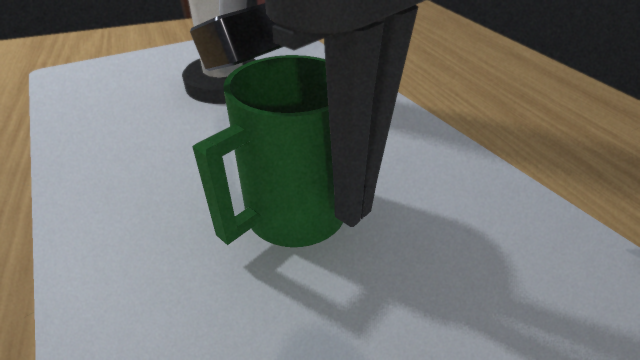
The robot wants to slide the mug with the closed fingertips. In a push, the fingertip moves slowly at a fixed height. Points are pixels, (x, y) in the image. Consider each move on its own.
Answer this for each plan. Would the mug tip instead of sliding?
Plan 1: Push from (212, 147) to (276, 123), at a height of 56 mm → No.
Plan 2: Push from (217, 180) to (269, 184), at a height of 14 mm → No.
